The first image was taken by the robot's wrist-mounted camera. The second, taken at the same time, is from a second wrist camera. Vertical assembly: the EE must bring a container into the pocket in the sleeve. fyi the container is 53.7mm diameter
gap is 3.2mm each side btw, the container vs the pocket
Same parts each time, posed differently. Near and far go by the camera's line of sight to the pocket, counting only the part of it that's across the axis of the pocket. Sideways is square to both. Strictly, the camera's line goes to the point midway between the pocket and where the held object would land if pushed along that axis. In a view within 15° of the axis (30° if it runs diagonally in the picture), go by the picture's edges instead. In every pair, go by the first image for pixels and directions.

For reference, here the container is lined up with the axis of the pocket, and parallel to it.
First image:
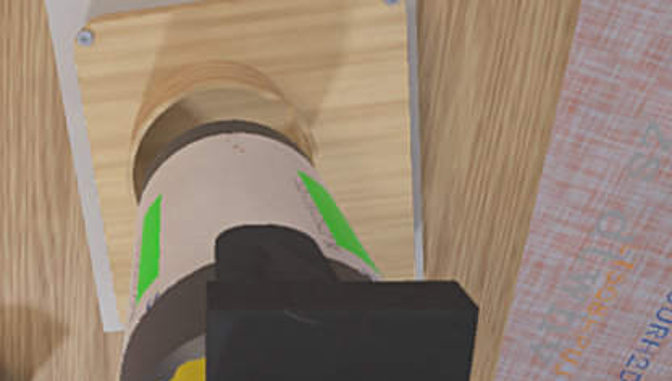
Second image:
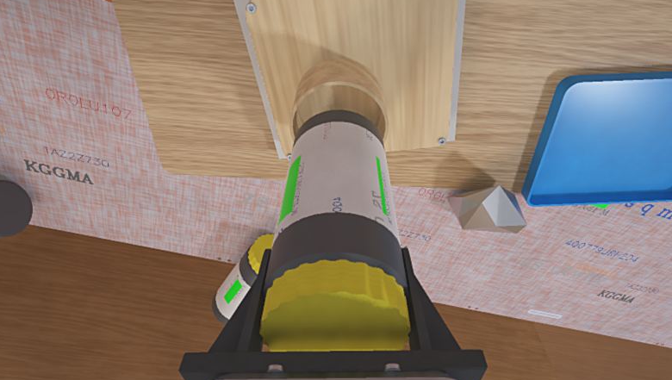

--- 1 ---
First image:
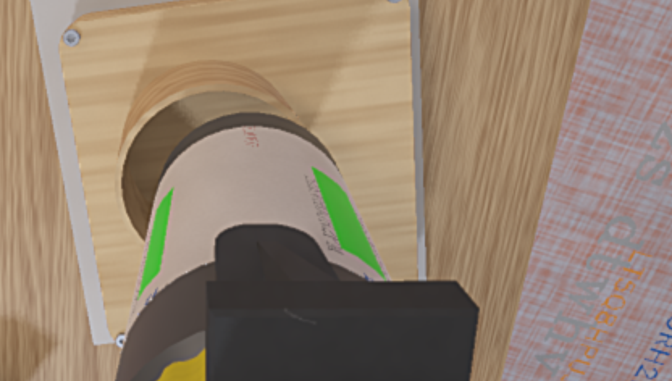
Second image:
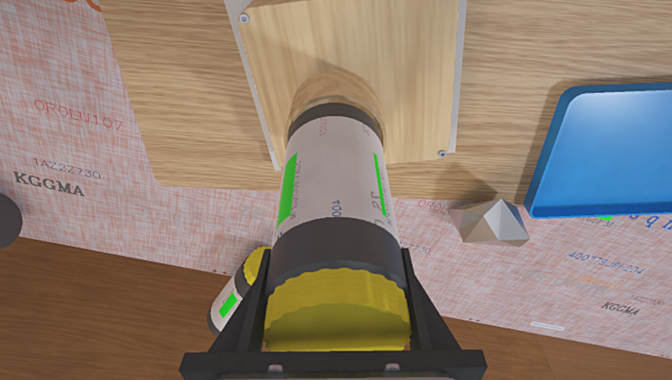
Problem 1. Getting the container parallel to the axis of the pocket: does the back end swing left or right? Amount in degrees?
5° right

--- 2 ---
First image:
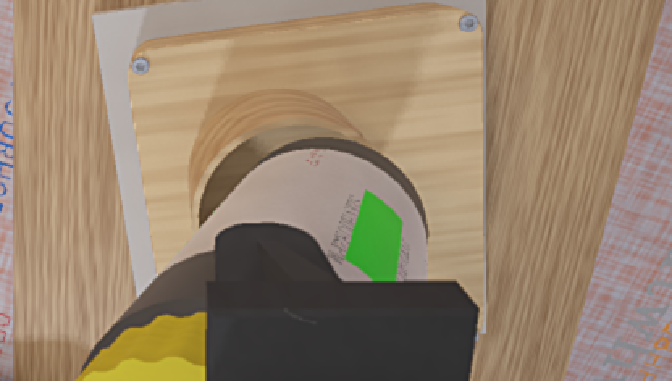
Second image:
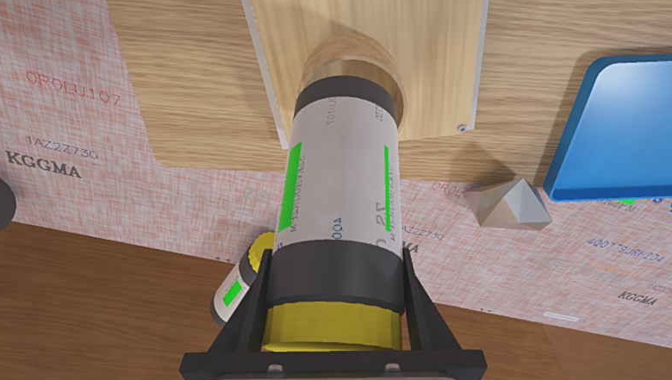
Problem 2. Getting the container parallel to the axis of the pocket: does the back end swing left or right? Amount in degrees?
17° right

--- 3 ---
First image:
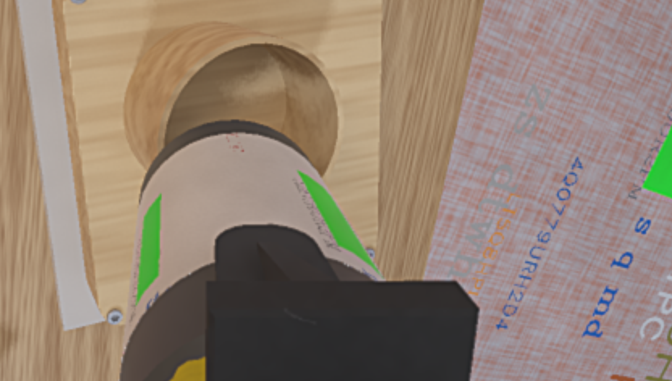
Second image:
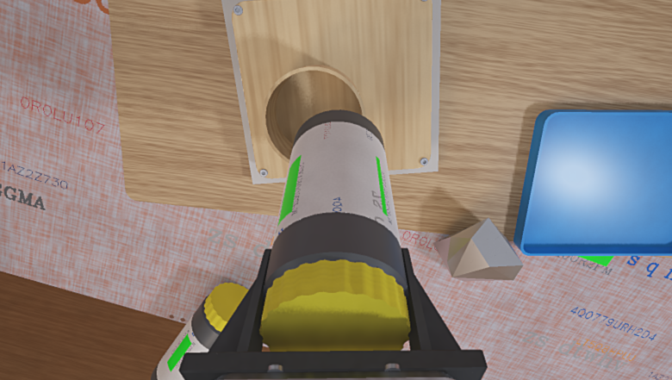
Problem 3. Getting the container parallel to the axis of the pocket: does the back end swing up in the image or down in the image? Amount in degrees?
12° up
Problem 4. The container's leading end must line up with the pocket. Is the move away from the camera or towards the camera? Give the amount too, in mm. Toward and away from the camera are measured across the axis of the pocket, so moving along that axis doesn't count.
1.1 mm away

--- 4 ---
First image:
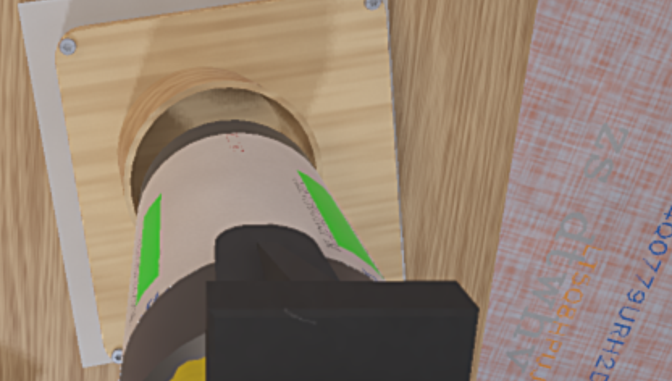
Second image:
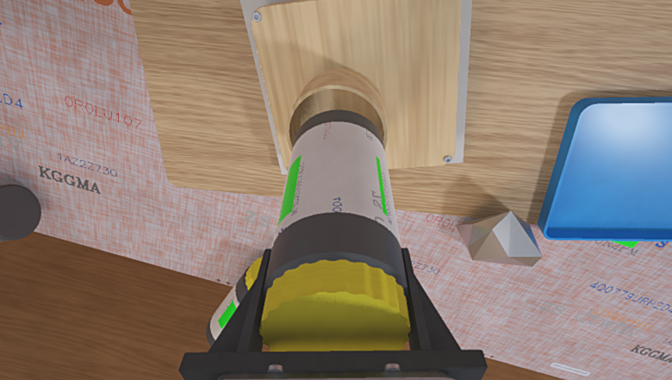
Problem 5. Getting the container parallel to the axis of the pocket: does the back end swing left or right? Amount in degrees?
7° right
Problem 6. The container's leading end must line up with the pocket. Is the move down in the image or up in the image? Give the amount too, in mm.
3.0 mm up

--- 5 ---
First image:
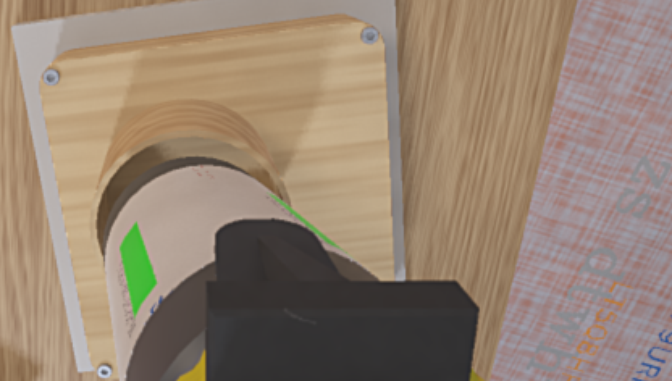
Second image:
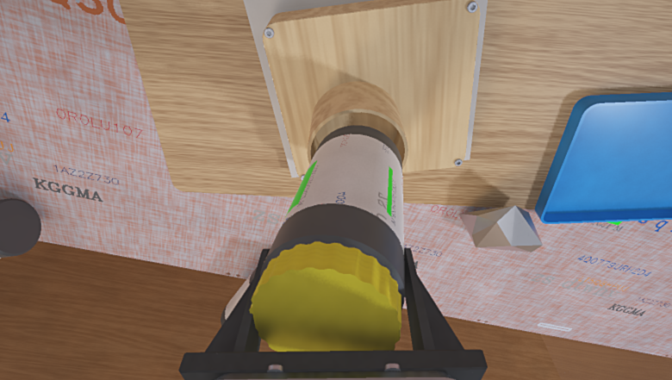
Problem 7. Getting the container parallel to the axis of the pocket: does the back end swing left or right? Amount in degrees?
9° left
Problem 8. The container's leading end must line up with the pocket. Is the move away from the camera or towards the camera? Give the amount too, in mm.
0.2 mm away
